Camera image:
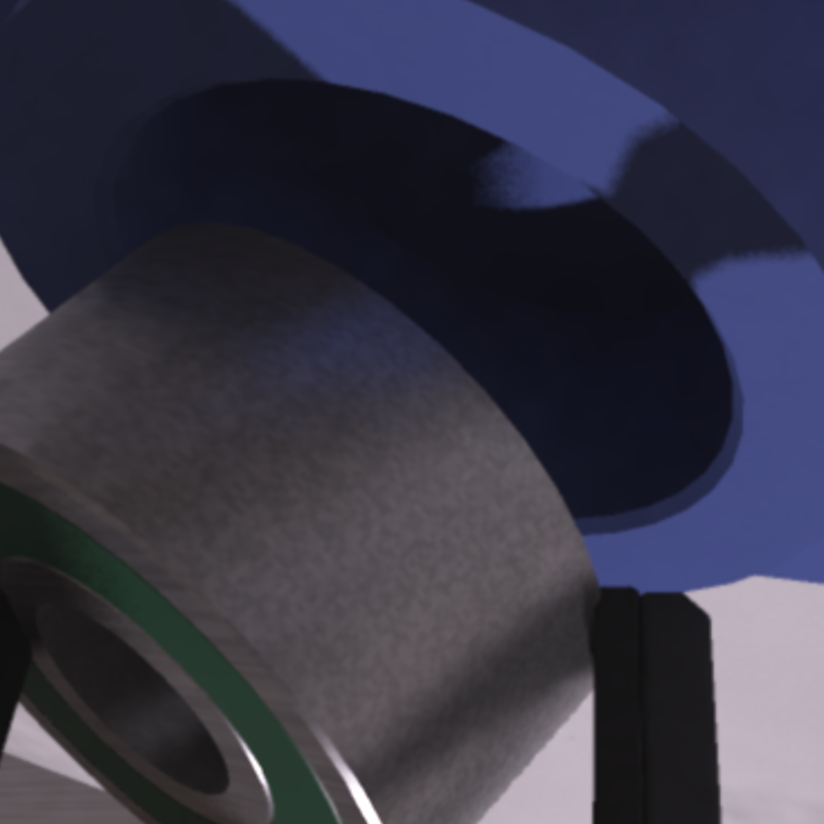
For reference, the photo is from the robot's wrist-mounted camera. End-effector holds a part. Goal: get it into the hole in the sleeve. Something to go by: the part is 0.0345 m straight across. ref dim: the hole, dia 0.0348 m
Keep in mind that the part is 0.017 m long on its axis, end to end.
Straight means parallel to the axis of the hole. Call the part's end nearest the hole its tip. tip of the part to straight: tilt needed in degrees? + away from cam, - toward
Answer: -2°

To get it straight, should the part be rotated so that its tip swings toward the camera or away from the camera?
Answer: Toward the camera

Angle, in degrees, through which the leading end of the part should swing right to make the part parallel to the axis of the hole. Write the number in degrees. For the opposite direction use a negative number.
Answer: -20

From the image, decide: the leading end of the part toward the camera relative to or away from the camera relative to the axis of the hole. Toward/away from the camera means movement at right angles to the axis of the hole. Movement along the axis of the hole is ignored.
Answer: away

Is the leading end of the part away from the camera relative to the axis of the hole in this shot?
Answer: yes

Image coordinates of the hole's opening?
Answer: (416, 343)

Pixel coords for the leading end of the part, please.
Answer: (355, 493)

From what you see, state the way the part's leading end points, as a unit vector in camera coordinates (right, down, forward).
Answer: [0.58, -0.64, 0.50]

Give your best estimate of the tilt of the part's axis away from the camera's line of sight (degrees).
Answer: 63°

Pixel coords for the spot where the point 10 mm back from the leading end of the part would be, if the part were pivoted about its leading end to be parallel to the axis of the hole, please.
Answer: (286, 646)

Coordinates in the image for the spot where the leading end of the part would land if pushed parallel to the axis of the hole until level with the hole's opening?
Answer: (394, 408)
